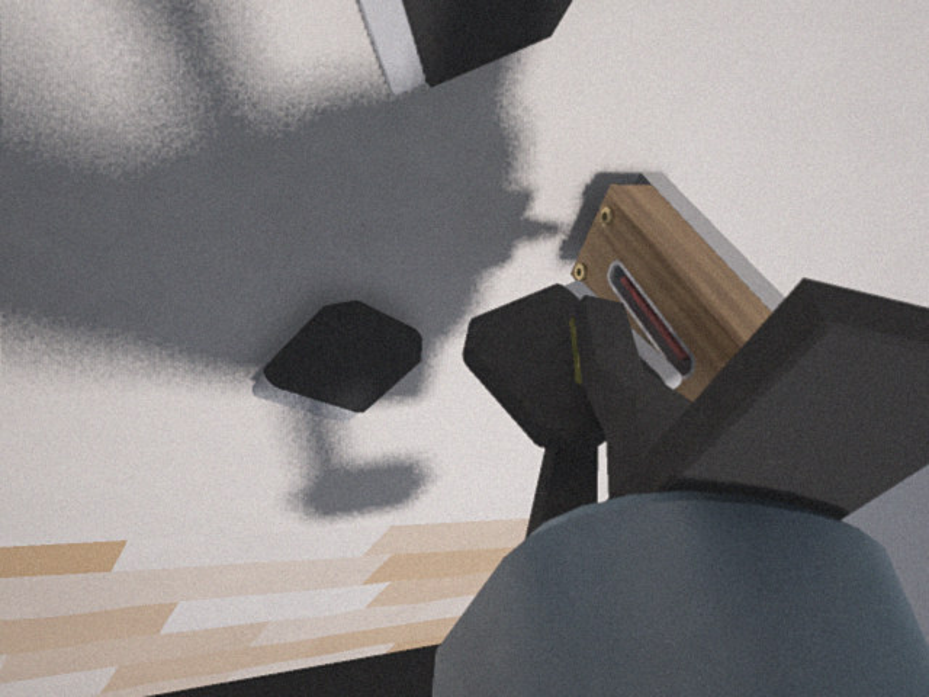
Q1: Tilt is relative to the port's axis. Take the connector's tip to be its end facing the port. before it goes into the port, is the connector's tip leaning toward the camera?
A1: no
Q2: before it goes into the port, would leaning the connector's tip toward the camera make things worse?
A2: no
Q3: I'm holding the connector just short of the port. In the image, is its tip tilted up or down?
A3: Up
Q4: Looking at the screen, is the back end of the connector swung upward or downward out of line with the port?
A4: downward
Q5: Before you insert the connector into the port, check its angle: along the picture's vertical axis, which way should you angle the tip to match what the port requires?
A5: Down
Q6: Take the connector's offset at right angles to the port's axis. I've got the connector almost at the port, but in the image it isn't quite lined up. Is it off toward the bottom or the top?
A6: bottom
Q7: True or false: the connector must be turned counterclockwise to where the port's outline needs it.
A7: True
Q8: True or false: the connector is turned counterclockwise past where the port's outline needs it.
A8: False
